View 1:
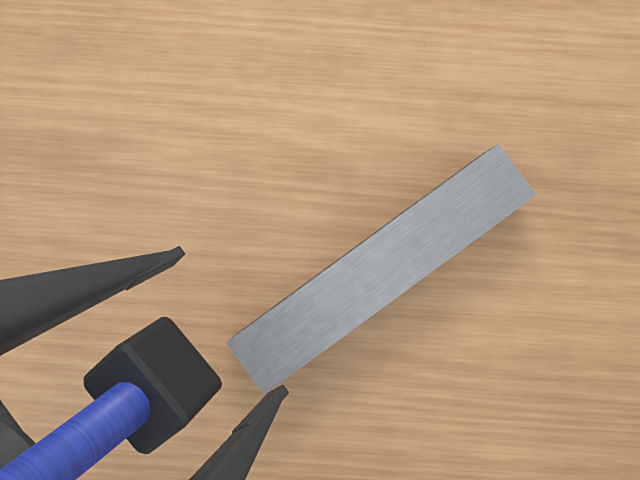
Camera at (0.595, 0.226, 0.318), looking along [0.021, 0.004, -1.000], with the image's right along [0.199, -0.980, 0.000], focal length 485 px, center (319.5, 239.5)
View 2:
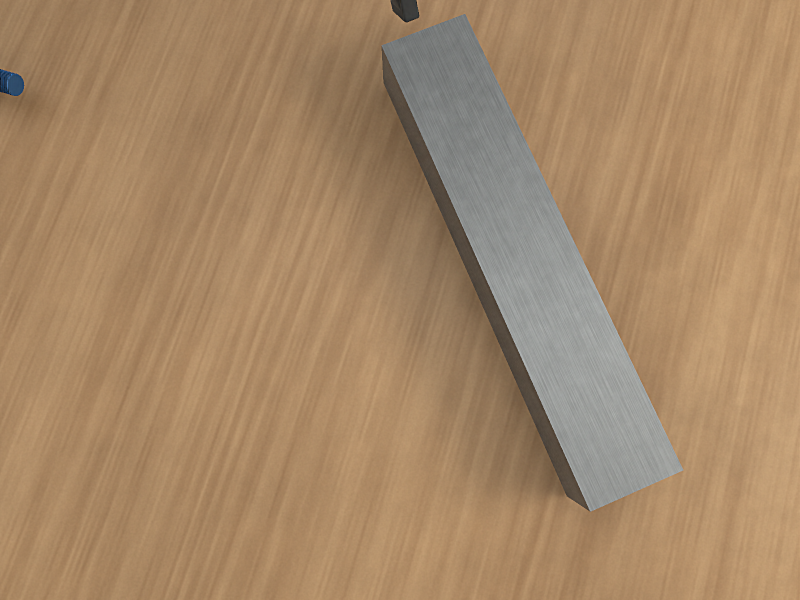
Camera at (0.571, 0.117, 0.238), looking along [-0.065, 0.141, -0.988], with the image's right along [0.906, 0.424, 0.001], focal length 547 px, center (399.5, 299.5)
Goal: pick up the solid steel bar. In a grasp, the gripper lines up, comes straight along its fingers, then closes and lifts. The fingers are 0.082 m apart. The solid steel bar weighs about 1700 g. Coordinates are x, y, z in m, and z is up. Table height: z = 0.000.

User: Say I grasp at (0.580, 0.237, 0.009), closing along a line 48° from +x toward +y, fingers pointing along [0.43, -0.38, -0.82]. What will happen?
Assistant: A finger hits the solid steel bar on the way in.
